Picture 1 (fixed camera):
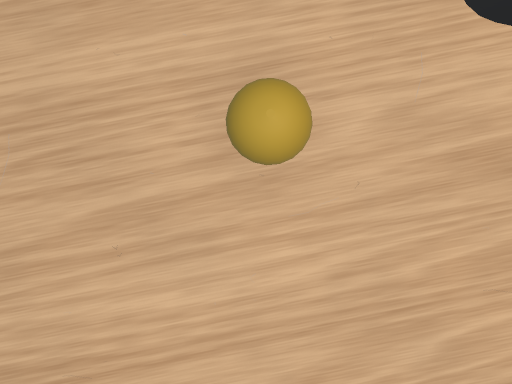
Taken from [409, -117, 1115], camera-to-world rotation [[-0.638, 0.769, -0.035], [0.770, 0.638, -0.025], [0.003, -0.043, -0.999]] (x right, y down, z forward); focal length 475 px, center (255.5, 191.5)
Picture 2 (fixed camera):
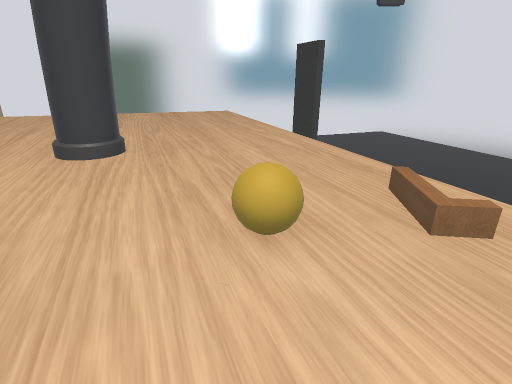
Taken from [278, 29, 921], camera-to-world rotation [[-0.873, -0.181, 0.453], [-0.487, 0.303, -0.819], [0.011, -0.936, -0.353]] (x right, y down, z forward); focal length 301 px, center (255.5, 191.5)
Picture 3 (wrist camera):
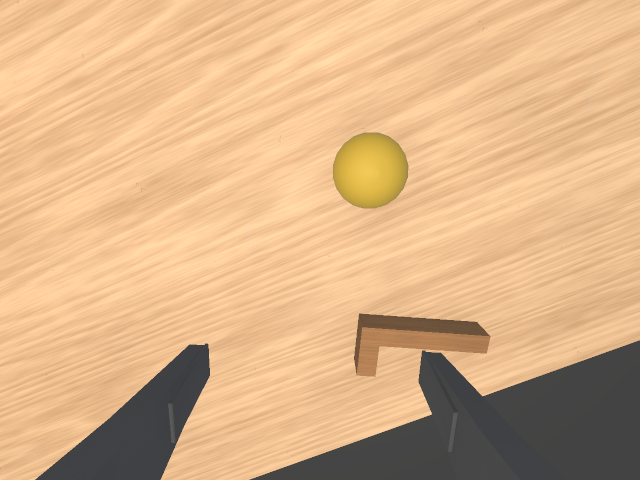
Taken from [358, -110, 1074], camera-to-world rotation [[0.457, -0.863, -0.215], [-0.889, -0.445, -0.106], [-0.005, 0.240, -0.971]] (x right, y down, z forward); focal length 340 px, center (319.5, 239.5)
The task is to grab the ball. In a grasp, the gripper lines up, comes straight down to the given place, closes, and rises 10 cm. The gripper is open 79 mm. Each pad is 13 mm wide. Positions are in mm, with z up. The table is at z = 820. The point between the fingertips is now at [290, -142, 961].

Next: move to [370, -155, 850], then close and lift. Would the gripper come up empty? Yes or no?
No

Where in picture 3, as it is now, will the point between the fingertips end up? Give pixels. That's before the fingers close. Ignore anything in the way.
[392, 170]

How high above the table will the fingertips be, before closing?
30 mm

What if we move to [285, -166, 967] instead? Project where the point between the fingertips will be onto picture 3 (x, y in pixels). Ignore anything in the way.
[366, 408]

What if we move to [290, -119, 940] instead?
[266, 311]

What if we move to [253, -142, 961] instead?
[273, 434]

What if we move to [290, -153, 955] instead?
[339, 364]
